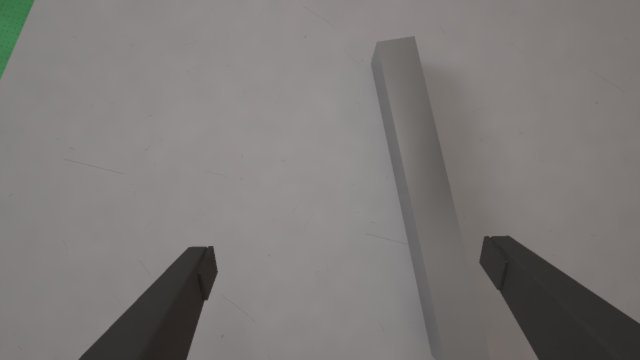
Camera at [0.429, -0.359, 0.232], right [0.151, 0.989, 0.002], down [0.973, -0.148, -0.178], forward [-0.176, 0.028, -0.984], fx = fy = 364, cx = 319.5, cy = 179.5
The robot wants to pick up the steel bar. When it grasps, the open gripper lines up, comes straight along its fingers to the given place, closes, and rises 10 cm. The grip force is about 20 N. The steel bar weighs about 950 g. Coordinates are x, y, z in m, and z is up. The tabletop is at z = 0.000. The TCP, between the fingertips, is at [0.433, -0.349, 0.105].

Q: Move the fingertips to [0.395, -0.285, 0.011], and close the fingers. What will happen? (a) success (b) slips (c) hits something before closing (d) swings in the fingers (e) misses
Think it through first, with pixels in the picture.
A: Open fingertips: [355, 175] and [501, 170]
Their height above the table: 0.011 m
Way in: clear.
The fingers overlap it by 0.023 m from their tips.
Width at the pads: 0.024 m
Once gripped, the pads press on it about 5° from head-on.
Weight: about 950 g
Center of mass: [422, 192]
The pads can hold that.
Answer: a
